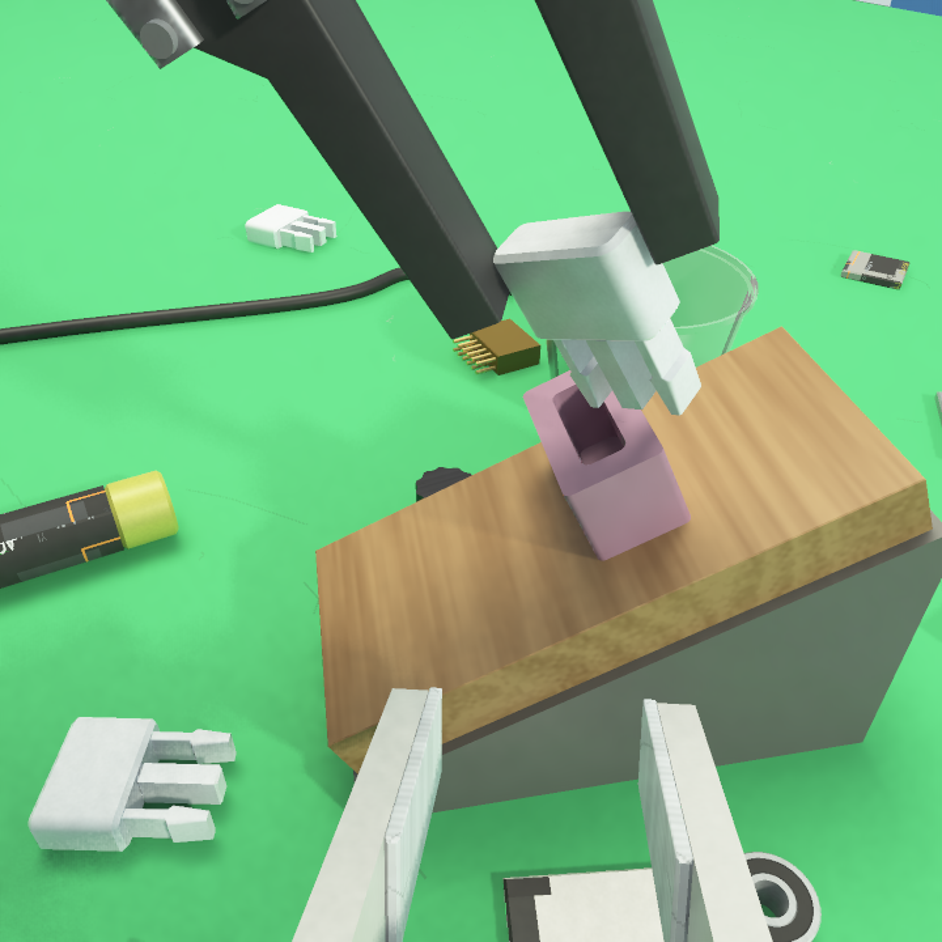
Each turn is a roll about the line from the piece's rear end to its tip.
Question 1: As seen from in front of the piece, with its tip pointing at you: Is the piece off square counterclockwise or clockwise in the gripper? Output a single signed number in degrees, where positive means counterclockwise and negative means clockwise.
29

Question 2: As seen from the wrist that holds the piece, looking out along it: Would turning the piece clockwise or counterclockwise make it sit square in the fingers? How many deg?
29 deg counterclockwise

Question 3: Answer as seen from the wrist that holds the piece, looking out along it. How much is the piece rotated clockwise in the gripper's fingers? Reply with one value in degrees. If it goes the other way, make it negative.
29

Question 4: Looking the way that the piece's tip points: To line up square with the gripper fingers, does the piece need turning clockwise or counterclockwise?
Counterclockwise
